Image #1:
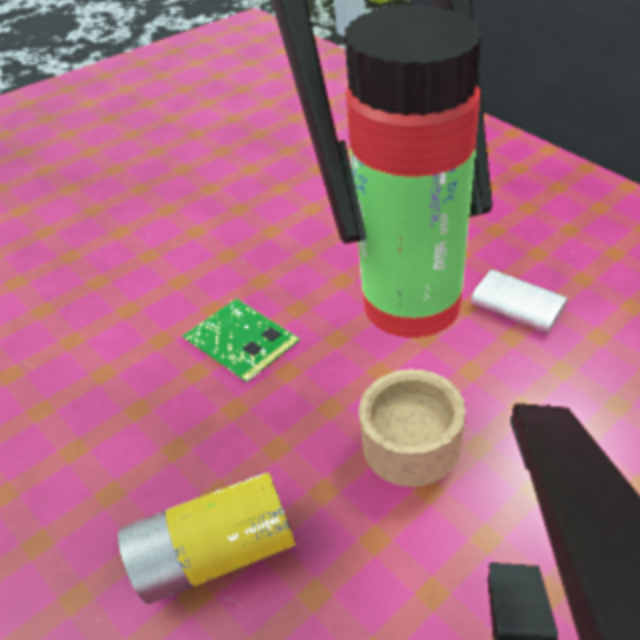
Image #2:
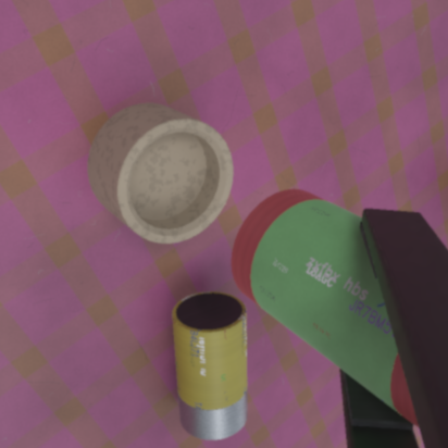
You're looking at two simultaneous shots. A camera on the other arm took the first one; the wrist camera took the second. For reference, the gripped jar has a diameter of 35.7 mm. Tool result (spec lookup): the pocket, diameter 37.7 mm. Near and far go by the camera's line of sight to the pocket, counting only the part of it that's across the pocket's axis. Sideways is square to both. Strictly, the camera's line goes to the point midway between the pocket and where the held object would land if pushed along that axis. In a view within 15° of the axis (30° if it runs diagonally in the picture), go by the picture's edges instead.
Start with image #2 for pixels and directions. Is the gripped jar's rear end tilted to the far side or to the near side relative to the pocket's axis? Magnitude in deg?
0 degrees
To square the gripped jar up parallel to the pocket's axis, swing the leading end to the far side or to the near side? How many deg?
0 degrees
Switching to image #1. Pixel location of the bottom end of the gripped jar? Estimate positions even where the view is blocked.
(412, 307)
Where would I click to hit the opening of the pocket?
(412, 408)
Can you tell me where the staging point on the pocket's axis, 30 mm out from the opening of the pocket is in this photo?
(412, 364)
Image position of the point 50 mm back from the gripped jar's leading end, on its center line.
(412, 182)
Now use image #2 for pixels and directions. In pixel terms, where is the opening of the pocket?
(179, 183)
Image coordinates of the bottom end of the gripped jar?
(277, 244)
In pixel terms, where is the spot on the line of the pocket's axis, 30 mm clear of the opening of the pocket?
(222, 210)
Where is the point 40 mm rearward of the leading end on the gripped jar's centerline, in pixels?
(374, 303)
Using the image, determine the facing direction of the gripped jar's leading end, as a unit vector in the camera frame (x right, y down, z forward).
[-0.59, -0.35, 0.73]
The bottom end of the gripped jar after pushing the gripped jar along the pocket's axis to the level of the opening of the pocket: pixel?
(178, 182)
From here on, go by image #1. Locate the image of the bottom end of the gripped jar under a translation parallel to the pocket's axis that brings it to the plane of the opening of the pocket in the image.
(412, 408)
